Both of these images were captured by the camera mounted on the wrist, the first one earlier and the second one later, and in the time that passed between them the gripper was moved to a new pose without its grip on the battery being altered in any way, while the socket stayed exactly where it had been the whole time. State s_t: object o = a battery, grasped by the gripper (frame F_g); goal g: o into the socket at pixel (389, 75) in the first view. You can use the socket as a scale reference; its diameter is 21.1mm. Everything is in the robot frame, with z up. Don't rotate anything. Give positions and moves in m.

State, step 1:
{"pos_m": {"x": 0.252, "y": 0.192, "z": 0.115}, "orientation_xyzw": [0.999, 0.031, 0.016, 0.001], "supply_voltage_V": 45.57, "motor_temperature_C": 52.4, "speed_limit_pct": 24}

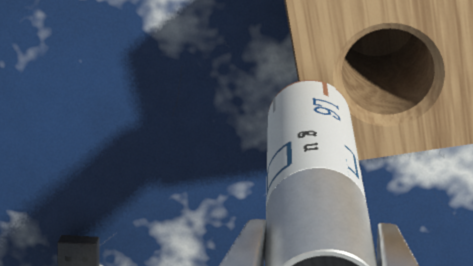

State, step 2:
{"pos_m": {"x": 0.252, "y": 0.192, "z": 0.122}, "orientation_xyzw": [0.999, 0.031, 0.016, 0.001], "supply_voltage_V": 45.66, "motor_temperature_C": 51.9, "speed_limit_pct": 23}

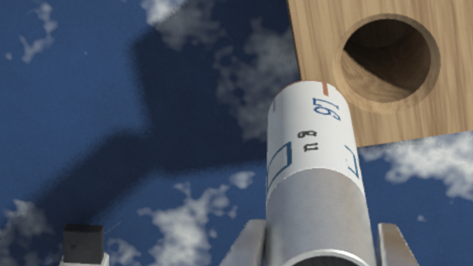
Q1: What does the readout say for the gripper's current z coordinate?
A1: 0.122
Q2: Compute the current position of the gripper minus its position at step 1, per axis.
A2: {"x": 0.000, "y": 0.000, "z": 0.007}
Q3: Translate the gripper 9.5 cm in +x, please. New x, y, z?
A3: {"x": 0.347, "y": 0.192, "z": 0.122}
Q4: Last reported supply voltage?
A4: 45.66 V
